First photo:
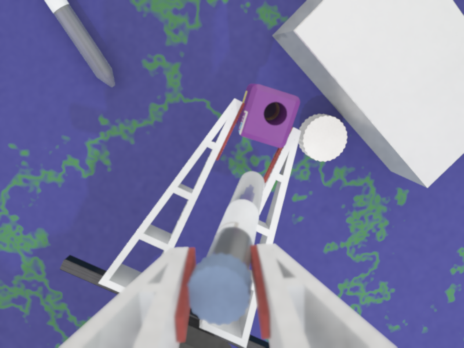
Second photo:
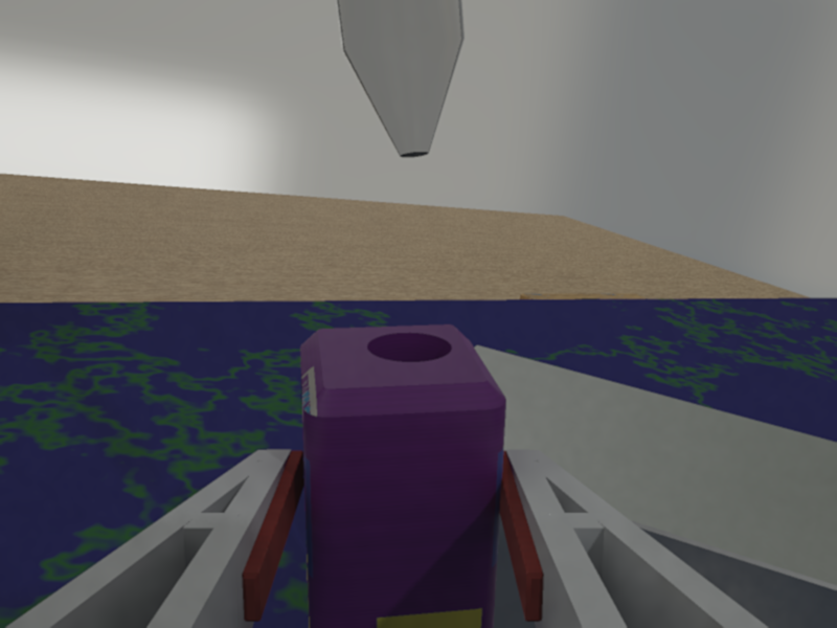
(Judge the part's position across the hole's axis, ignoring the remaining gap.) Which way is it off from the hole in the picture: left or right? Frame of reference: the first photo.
Left
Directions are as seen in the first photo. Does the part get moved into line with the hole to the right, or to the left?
right
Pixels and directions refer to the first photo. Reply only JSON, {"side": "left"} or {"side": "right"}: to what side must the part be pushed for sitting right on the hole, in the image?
{"side": "right"}
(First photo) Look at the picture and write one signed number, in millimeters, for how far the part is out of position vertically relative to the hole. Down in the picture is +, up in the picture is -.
+26 mm
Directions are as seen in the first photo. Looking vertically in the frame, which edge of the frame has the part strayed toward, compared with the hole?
The bottom edge
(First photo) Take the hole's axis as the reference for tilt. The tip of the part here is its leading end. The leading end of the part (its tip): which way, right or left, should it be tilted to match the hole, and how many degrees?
Left, 7.7°
